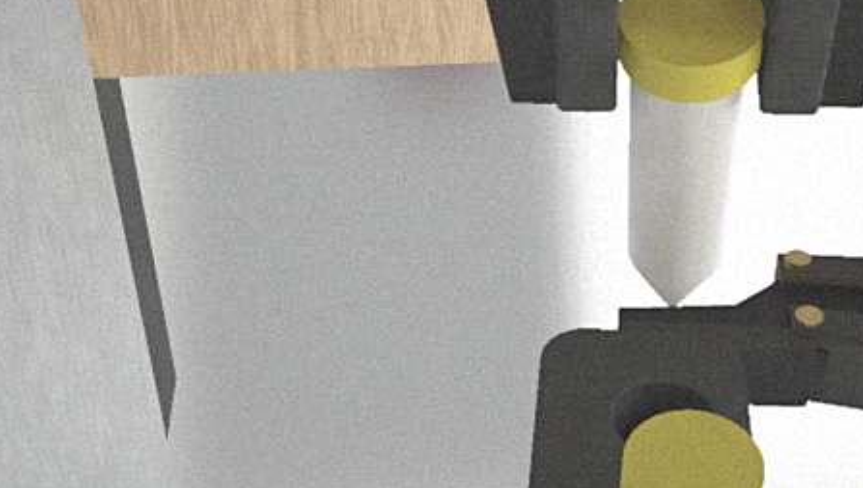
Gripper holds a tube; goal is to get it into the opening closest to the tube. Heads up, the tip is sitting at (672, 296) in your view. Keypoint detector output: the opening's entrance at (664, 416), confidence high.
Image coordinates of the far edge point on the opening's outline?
(668, 380)
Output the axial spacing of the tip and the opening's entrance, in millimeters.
21.0
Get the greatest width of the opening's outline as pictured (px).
104
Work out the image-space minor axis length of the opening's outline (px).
75
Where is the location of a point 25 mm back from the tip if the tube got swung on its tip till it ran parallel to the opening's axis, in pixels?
(688, 134)
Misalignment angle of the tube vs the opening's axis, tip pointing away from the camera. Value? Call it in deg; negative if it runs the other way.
17.4
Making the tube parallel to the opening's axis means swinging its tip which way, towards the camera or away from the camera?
towards
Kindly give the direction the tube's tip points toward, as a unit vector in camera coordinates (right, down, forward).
[-0.01, 0.67, 0.74]
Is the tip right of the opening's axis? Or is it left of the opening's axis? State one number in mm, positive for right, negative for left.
-0.6
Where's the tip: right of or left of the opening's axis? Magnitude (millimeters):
0.6 mm left
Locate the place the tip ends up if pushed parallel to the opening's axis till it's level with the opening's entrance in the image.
(660, 412)
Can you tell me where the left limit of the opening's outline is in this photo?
(613, 410)
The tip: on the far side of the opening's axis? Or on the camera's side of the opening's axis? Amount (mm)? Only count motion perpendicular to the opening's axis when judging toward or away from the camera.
0.7 mm to the far side
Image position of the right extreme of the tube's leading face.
(683, 297)
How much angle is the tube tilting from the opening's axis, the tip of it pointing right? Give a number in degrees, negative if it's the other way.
1.0
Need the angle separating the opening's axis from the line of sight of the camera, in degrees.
45.2
